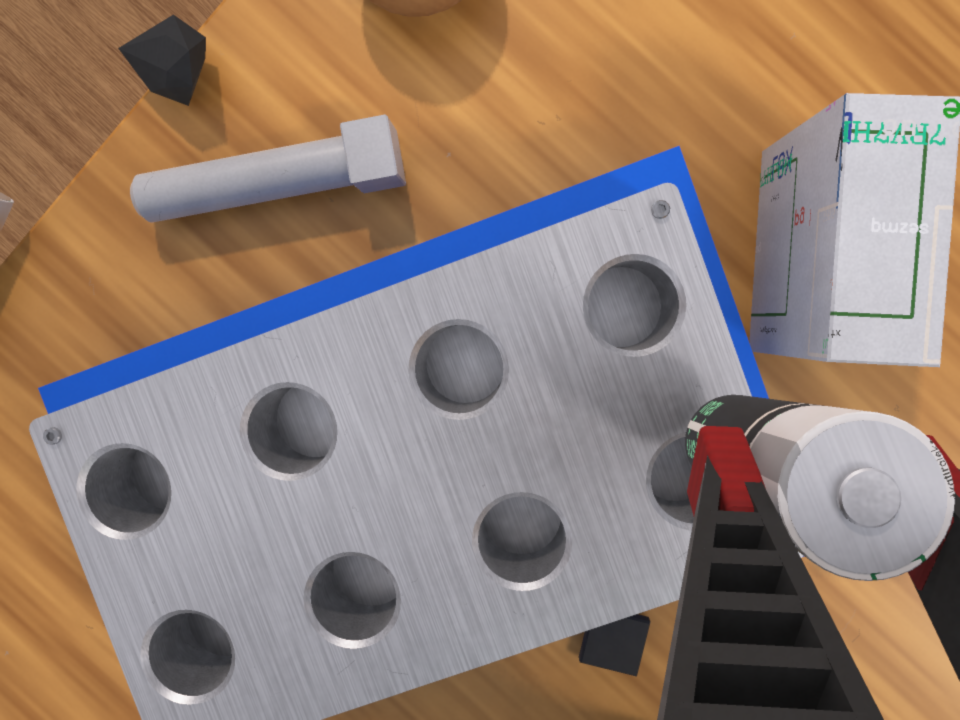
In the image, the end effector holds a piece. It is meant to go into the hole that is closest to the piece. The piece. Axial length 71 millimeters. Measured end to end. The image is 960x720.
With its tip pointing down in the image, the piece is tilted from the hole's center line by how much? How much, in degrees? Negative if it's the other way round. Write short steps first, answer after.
Tip at (734, 442)
50 mm back along its center line: (811, 474)
If it were straight, that would be at (830, 497)
The difference has a component of 22.7 px up in the image
At about 6.58 px/mm, that's 22.7 / 6.58 = 3.4 mm
Its back end leans asin(3.4 / 50) = 4° that way, so its tip points down in the image
Answer: 4
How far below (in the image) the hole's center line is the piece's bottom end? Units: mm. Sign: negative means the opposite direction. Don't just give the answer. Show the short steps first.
Tip at (734, 442), hole at (697, 480)
Gap along the axis ≈ 15.1 mm
Pushed straight in, it lands at (715, 432)
Its miss has a component of 48.7 px up in the image
Scale that way ≈ 4.17 px/mm
Offset = 48.7 / 4.17 = 11.7 mm
Answer: -11.7
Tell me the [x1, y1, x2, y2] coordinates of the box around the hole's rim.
[652, 436, 743, 525]
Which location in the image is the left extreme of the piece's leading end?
(684, 442)
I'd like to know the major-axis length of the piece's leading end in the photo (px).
100 px
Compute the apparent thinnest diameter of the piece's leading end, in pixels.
96 px
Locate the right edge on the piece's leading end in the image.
(784, 443)
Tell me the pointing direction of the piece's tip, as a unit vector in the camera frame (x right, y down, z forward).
[0.11, 0.02, 0.99]
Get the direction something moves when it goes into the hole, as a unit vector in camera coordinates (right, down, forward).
[0.05, -0.05, 1.00]
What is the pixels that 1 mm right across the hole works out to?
4.3
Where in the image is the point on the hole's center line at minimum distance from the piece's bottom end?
(713, 495)
